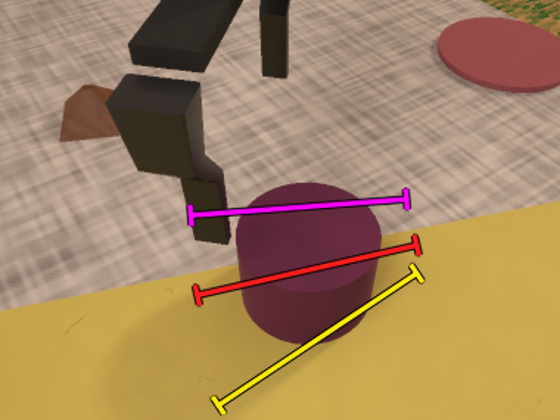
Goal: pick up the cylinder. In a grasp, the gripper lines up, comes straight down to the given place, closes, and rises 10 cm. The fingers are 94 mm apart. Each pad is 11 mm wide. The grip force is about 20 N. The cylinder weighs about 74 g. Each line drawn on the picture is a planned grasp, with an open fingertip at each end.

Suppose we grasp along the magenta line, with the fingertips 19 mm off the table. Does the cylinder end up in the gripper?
No.
